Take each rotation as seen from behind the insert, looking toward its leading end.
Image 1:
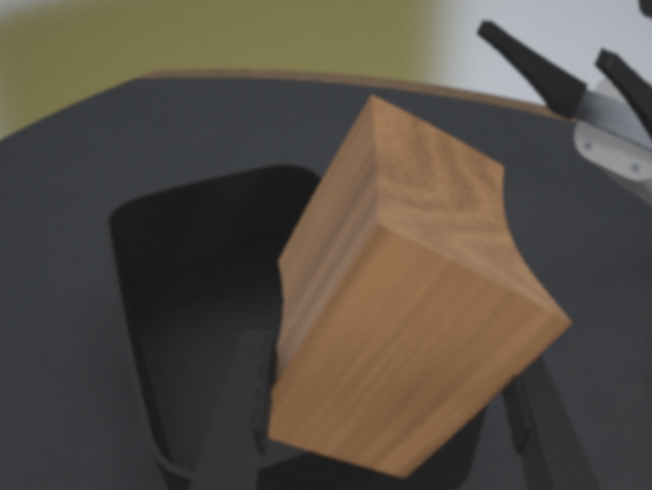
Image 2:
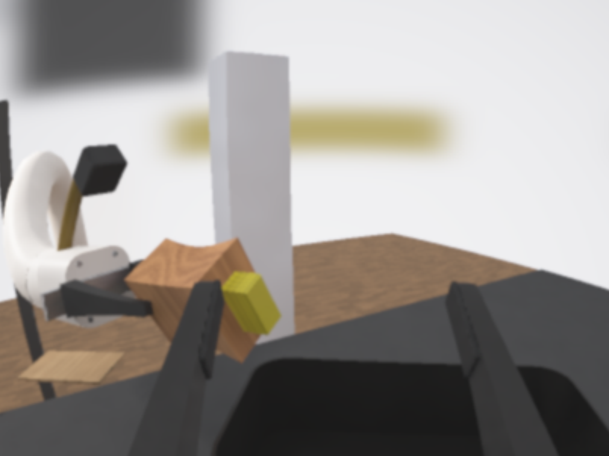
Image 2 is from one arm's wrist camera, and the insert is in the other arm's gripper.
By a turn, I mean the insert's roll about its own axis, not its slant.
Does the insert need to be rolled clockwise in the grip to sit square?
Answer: No
